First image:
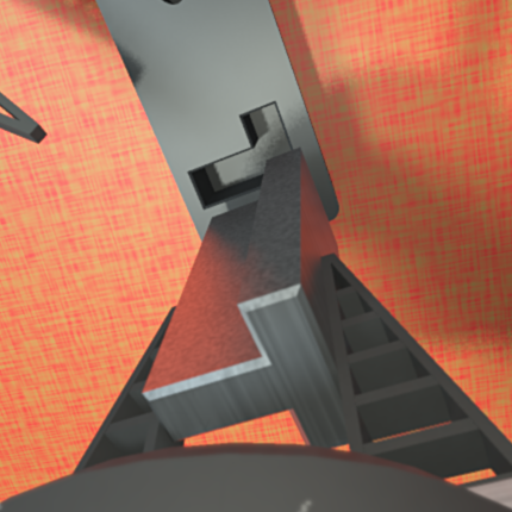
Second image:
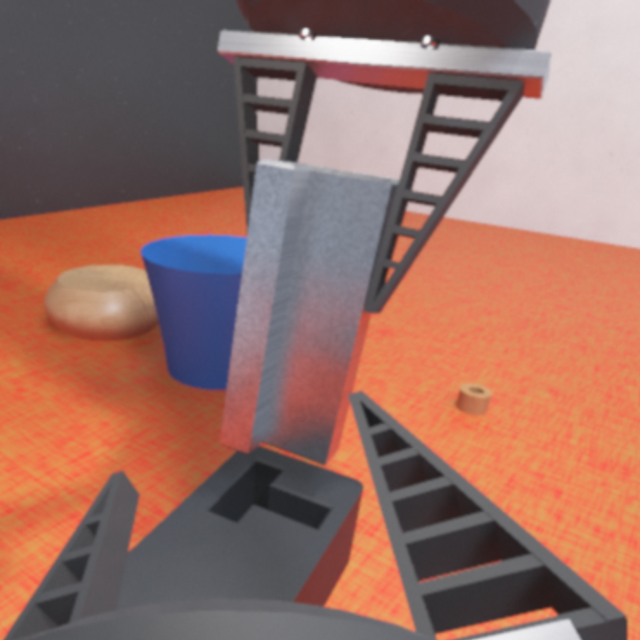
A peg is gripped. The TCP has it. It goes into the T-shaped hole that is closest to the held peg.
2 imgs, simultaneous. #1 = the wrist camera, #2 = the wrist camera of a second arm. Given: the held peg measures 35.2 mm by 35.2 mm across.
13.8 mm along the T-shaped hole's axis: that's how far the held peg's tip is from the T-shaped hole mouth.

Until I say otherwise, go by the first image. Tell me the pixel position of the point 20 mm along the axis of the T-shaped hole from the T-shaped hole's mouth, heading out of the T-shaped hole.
(238, 184)

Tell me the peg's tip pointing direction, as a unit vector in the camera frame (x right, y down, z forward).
[0.06, -0.44, 0.90]

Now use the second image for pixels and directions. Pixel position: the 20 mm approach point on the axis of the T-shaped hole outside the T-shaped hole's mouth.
(282, 451)

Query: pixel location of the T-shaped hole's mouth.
(277, 498)

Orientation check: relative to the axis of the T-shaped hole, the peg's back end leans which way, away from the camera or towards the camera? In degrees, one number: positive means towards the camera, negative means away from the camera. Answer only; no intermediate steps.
-5

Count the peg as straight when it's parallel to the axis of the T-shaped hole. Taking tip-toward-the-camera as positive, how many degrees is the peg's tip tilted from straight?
5 degrees

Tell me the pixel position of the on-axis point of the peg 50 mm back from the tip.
(312, 308)

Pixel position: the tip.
(286, 443)

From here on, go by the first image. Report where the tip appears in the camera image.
(268, 214)

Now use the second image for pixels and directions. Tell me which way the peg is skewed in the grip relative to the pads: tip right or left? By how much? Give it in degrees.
0°

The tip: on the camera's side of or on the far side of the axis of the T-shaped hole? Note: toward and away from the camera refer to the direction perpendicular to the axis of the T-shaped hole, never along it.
far side

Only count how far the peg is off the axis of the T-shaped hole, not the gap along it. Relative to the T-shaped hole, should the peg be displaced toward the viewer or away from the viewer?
Toward the viewer

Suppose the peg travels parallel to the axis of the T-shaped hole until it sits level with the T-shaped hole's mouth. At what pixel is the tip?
(282, 474)

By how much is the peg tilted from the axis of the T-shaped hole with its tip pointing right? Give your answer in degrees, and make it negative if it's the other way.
-4

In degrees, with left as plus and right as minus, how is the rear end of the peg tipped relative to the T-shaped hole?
-4°

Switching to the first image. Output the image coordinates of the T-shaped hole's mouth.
(244, 172)

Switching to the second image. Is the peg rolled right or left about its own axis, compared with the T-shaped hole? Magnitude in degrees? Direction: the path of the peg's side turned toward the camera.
right, 1°

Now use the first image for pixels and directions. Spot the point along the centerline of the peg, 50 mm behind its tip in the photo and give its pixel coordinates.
(258, 288)

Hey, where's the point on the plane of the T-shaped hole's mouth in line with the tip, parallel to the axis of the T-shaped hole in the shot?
(270, 204)

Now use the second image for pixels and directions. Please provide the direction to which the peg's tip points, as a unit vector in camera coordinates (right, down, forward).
[-0.13, 0.89, 0.43]

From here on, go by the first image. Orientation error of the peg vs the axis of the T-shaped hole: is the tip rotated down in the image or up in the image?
up
